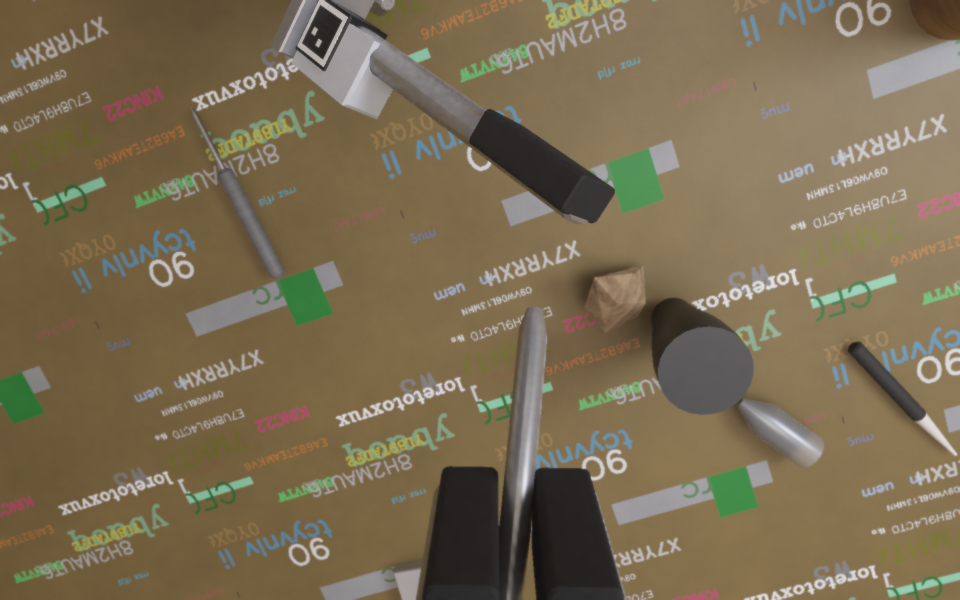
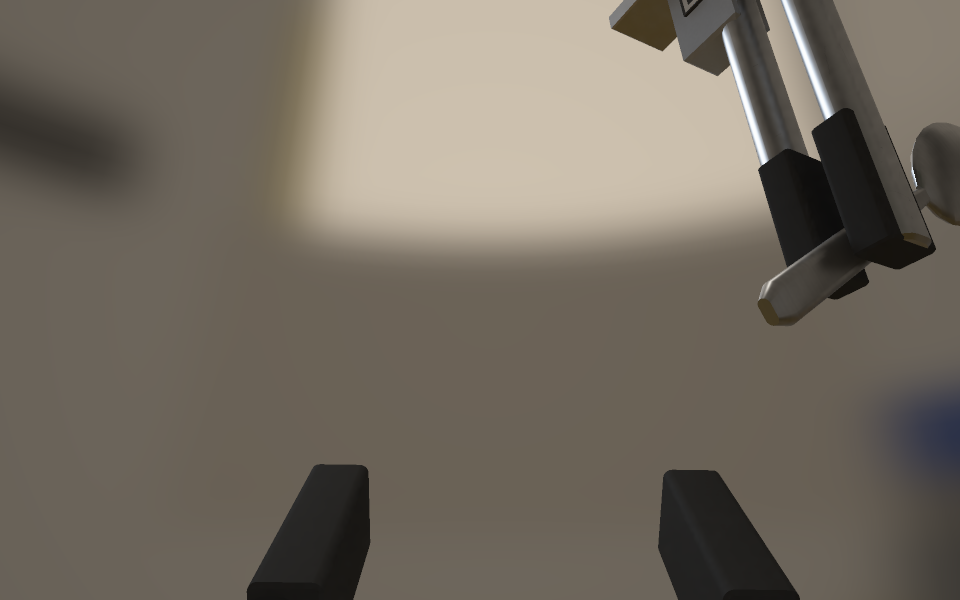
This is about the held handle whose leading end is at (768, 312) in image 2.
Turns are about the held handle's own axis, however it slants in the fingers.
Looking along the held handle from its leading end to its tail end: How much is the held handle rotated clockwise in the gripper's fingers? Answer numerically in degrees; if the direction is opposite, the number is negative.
7
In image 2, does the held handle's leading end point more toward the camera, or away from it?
toward
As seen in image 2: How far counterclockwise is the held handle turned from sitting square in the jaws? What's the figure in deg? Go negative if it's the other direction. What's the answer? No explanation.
-7
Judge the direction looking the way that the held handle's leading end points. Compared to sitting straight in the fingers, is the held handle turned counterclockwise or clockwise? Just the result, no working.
counterclockwise
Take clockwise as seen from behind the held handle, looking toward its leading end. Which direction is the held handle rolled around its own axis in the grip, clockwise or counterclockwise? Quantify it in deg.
counterclockwise, 7 deg
